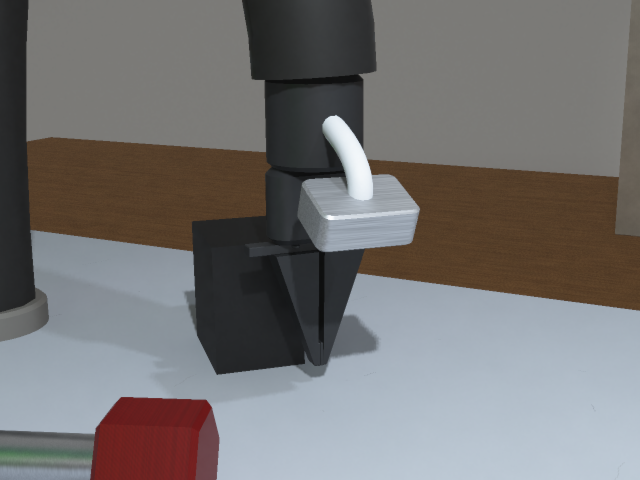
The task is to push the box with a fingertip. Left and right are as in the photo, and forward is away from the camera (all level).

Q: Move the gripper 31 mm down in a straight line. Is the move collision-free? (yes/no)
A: no
